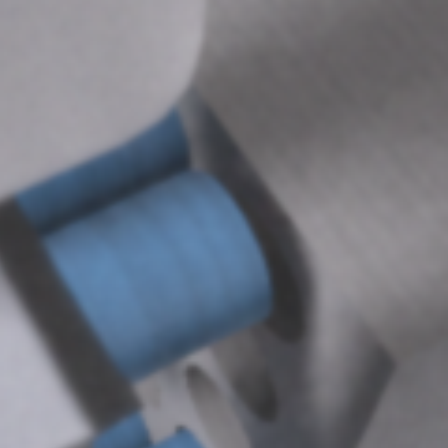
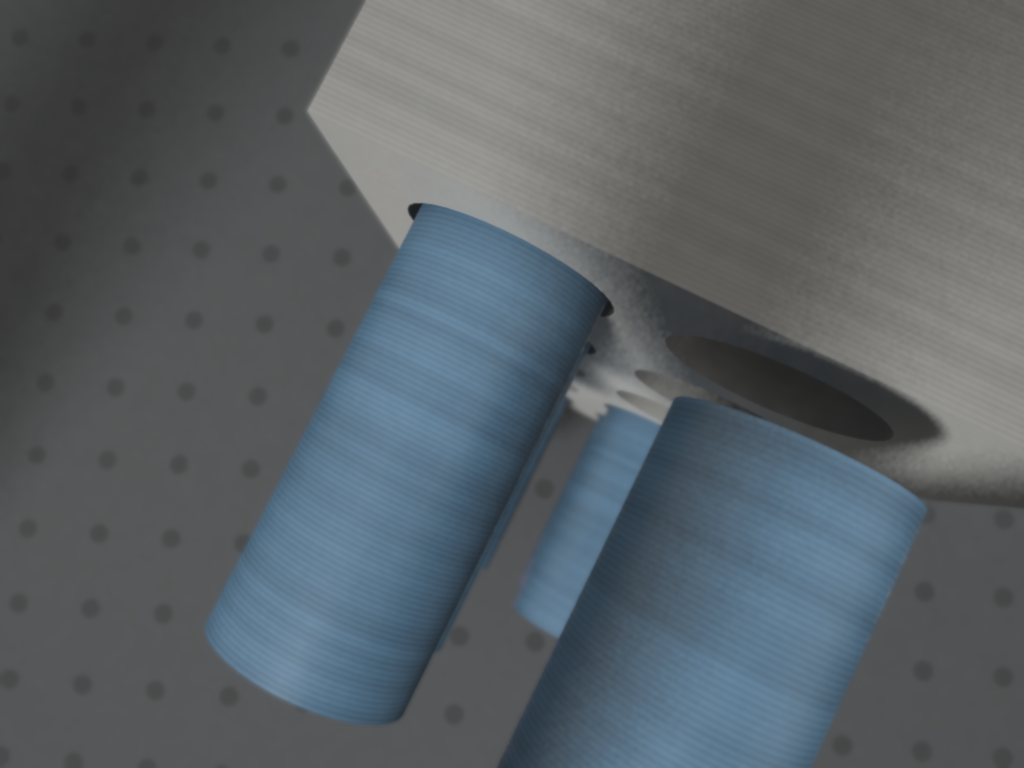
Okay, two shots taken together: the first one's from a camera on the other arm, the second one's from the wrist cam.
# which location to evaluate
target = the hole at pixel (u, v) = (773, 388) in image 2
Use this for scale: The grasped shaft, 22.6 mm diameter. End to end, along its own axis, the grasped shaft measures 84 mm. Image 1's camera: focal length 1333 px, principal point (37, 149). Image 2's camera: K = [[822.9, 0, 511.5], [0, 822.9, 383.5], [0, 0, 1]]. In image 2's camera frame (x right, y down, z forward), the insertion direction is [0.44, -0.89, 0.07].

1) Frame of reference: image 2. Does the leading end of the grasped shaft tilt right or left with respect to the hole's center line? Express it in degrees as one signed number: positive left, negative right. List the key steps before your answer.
Leading end at (792, 454)
20 mm back along its center line: (694, 663)
If it were straight, that would be at (694, 663)
The difference has a component of 0.0 px right
At about 12.35 px/mm, that's 0.0 / 12.35 = 0.0 mm
Its rear end leans asin(0.0 / 20) = 0° that way
=> 0

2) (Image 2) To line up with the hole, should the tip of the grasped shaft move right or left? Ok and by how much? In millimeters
4.2 mm left

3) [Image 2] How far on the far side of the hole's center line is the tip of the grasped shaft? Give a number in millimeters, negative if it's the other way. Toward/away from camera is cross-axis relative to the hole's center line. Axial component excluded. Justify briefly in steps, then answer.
Image 2: leading end at (792, 454), hole at (773, 388)
Image 1: leading end at (225, 244), hole at (256, 267)
Let g be the gap along the axis, d the offset away from image 2's camera, and s the offset to the right in image 2
s ≈ 4.2 mm
In image 2 it looks 4.6 mm out along the axis: 0.98 g + 0.2 d = 4.6
In image 1 it looks -4.7 mm across the axis (down is positive): 0.57 d + 0.82 s = -4.7
Solving: g = 7.6 mm, d = -14.3 mm
=> -14.3
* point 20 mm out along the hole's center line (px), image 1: (139, 324)
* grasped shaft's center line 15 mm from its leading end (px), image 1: (130, 290)
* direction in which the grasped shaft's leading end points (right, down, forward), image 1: [0.89, -0.40, 0.23]
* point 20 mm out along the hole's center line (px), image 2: (692, 559)
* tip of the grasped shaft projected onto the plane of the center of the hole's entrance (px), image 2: (828, 377)
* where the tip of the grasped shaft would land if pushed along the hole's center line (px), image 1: (271, 221)

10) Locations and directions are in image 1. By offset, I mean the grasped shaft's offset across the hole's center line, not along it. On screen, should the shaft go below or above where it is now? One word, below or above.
below

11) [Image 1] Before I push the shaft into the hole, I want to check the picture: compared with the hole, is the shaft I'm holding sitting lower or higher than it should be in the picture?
higher
